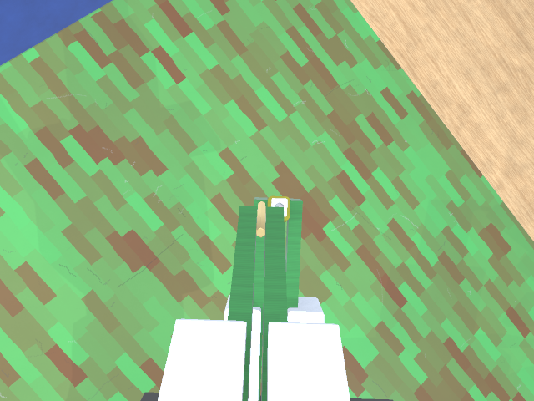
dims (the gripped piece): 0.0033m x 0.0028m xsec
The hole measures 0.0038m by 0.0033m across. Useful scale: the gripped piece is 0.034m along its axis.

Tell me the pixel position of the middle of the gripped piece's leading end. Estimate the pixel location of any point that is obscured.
(261,205)

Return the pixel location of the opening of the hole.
(279,206)

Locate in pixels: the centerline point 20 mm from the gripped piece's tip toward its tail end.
(261,219)

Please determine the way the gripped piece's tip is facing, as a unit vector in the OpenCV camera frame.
[0.00, -0.24, 0.97]

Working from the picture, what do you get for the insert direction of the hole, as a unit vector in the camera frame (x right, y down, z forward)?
[-0.02, 0.13, 0.99]

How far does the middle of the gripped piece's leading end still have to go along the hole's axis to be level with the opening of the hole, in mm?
Hard to tell from nearly end-on: probably 0 to 16 mm. A look from the side would settle it.

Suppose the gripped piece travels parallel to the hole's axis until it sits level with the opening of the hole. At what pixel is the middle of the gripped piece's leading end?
(261,206)

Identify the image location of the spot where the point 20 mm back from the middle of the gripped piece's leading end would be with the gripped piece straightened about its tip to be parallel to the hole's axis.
(262,198)

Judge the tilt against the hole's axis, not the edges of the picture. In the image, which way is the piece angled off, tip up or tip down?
Tip up

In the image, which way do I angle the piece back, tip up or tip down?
Tip down

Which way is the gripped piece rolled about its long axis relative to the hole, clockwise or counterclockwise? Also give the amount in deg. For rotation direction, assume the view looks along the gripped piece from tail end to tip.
Can't tell exactly from this view: probably between 5.0° clockwise and 24.0° counterclockwise. A closer look or another angle would help.
